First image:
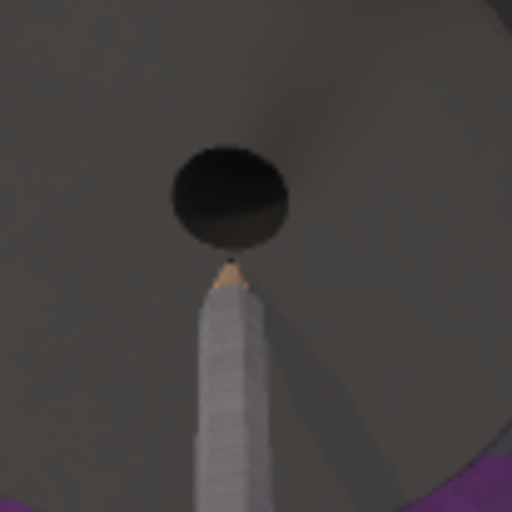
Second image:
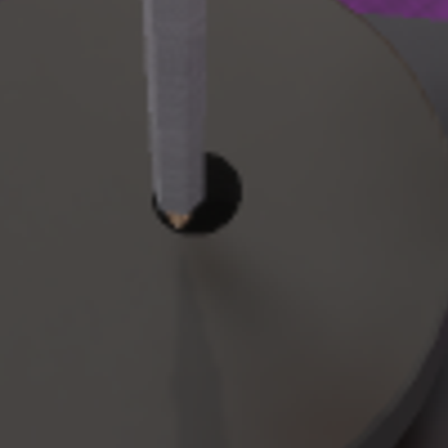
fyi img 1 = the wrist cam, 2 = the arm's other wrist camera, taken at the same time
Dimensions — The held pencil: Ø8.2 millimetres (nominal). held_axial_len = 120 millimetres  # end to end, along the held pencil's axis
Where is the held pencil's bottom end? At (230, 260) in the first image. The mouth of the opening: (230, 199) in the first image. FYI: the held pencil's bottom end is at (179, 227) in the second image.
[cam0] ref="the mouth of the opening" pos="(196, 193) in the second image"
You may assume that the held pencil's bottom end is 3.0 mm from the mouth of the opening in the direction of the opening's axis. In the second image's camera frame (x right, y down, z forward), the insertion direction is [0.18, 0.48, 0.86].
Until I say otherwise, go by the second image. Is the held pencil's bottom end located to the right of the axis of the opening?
no
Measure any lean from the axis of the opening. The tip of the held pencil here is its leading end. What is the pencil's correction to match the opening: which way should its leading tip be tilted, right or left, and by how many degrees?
Right, 8.1 degrees
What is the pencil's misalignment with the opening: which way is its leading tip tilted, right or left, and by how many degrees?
Left, 8.1 degrees
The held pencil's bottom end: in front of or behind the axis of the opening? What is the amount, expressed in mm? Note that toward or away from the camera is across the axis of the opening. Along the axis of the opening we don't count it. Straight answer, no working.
6 mm in front
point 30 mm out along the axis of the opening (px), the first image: (199, 309)
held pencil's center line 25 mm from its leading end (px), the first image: (231, 345)
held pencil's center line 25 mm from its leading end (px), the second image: (177, 169)
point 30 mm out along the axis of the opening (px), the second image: (169, 122)
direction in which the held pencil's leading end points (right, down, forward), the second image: [0.03, 0.50, 0.87]
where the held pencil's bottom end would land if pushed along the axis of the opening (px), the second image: (181, 233)
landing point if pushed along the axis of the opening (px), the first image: (233, 249)
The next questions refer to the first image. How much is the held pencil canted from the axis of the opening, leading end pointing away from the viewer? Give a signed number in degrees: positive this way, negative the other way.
5.5
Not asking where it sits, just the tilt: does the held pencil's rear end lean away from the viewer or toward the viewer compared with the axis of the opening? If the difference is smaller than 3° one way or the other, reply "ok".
toward
